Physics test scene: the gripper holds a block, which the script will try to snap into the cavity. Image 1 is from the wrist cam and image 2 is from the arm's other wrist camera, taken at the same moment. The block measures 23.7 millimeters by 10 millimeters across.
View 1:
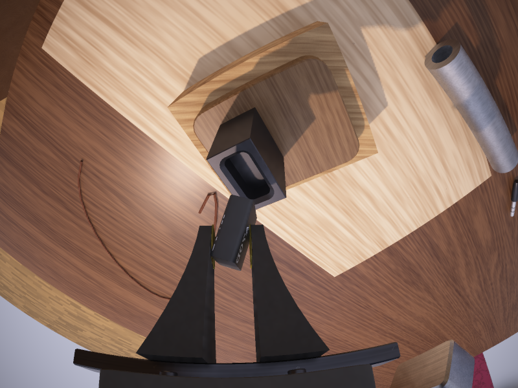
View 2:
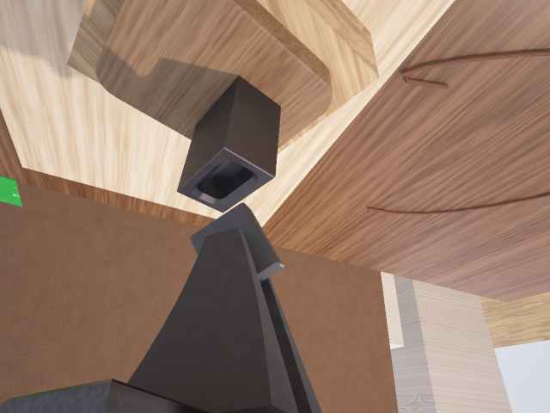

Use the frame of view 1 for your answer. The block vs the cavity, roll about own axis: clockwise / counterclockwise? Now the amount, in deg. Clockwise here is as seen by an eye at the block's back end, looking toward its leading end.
clockwise, 31 deg
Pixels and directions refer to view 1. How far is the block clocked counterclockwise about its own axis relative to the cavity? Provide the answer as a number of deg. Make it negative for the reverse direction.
-31
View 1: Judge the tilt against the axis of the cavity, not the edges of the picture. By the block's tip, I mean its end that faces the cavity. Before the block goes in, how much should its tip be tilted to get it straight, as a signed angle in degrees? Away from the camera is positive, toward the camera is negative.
+31°
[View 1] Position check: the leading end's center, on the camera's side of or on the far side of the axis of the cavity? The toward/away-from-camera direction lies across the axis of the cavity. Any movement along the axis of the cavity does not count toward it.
far side
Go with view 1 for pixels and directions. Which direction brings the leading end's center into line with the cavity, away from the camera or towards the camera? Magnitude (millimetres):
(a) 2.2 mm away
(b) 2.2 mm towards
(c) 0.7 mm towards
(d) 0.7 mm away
b
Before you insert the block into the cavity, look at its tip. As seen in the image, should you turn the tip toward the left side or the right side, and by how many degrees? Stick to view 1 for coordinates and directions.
The left side, 10 degrees
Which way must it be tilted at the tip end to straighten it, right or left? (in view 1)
left
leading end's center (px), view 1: (244, 207)
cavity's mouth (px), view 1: (247, 179)
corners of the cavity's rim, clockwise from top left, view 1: (221, 163), (245, 152), (272, 194), (249, 203)
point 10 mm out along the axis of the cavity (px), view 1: (245, 192)
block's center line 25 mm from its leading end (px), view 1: (226, 263)
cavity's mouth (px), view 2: (223, 185)
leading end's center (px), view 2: (221, 223)
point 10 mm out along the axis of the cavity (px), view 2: (219, 206)
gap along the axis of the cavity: 18.3 mm
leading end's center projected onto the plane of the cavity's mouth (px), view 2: (228, 184)
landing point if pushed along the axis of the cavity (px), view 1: (247, 183)
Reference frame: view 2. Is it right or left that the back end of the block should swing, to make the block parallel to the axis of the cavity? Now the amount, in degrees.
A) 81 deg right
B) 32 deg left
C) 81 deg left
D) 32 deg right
B
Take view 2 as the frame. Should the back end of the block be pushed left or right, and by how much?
Left, 32°
